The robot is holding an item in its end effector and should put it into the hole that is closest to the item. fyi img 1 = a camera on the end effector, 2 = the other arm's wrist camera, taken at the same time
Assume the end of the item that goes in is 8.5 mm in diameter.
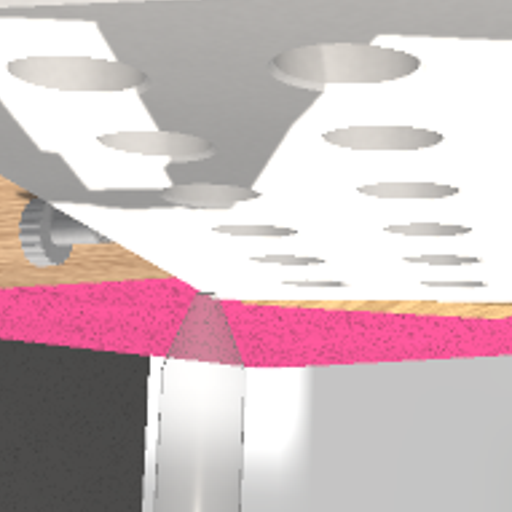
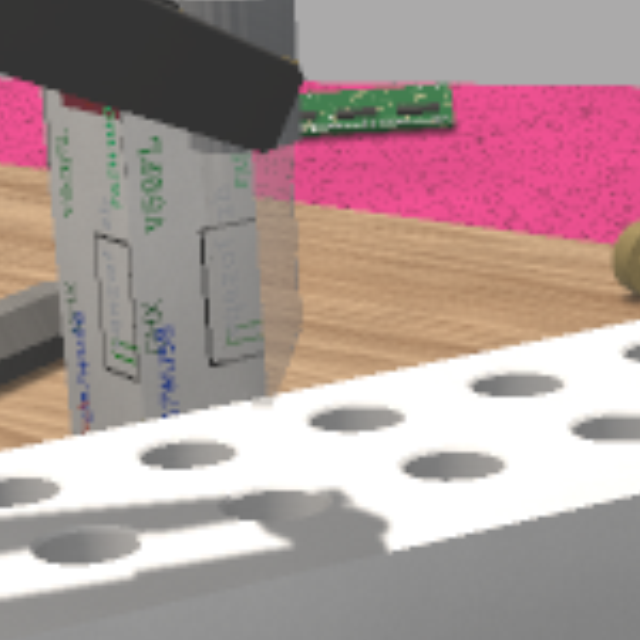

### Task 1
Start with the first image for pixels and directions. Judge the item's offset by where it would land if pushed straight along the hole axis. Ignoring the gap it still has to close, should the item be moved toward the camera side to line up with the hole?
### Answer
No
